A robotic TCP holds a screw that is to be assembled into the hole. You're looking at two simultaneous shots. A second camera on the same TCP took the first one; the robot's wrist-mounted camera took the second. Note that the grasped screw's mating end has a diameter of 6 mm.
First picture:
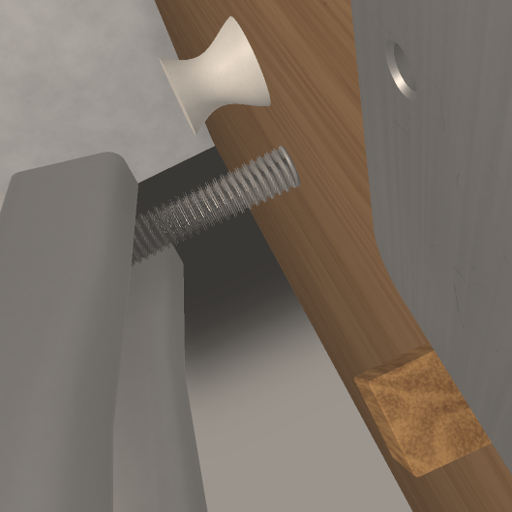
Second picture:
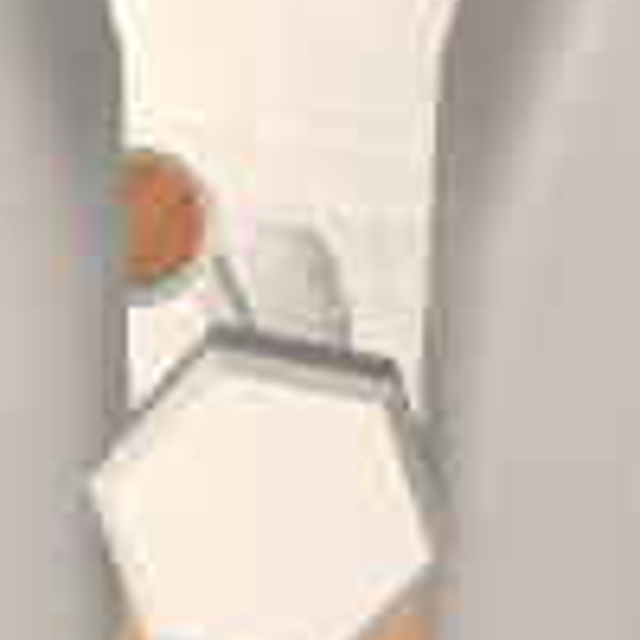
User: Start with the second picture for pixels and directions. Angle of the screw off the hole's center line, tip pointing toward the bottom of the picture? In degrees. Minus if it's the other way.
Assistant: 0

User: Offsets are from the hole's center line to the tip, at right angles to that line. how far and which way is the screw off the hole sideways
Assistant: 7 mm right
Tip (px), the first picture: (291, 165)
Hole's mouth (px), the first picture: (400, 69)
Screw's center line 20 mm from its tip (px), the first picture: (151, 232)
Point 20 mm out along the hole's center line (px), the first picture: (251, 142)
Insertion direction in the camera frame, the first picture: [0.90, -0.43, -0.04]
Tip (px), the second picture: (276, 290)
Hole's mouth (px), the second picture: (135, 227)
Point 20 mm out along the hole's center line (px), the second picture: (109, 308)
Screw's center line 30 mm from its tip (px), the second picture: (272, 471)
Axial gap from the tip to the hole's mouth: 16 mm
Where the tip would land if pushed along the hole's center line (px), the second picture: (277, 227)
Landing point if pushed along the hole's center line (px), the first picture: (405, 110)
